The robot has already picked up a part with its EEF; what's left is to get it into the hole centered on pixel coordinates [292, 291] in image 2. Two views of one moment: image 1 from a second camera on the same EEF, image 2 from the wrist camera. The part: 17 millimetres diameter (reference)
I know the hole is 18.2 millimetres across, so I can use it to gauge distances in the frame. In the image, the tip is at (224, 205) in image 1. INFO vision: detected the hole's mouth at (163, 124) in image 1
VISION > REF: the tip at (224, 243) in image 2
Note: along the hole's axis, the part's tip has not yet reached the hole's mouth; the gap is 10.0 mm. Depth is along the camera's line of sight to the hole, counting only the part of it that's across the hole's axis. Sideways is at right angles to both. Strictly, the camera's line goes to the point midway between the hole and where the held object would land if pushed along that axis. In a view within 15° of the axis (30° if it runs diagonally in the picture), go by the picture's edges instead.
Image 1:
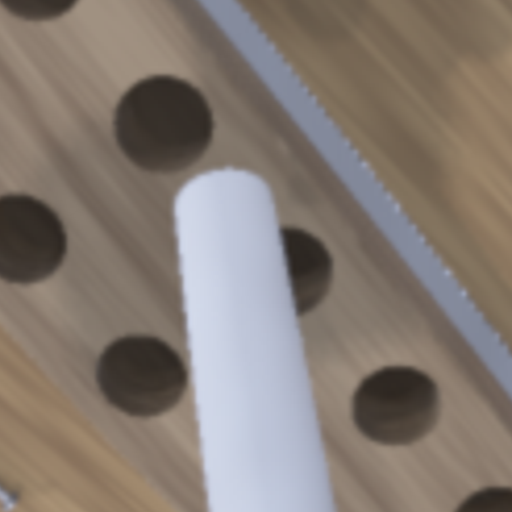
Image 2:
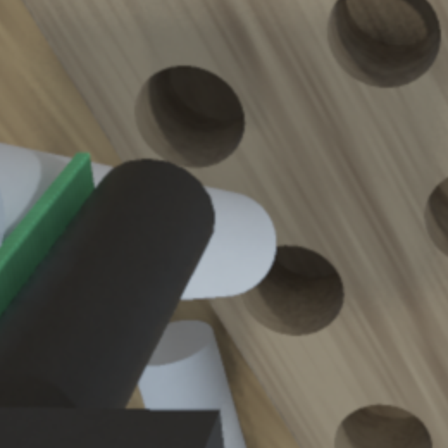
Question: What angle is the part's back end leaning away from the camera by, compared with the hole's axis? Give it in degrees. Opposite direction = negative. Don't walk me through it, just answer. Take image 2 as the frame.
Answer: -26
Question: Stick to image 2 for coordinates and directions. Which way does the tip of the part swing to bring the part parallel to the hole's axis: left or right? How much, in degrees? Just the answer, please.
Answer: 14° left
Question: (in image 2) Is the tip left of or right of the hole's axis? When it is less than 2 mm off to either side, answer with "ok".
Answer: left
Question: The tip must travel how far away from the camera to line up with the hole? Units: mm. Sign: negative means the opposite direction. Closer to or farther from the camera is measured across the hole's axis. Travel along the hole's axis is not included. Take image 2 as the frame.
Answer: 10
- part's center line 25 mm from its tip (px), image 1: (241, 317)
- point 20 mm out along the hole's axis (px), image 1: (147, 152)
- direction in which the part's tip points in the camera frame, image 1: [-0.16, -0.71, 0.69]
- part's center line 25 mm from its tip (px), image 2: (174, 240)
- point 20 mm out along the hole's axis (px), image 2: (270, 353)
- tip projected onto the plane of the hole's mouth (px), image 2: (237, 216)
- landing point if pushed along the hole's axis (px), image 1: (227, 189)
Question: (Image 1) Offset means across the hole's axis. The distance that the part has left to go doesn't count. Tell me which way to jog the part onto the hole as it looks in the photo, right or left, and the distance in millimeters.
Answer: Left, 15 millimeters
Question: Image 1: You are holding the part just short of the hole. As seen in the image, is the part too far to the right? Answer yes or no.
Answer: Yes
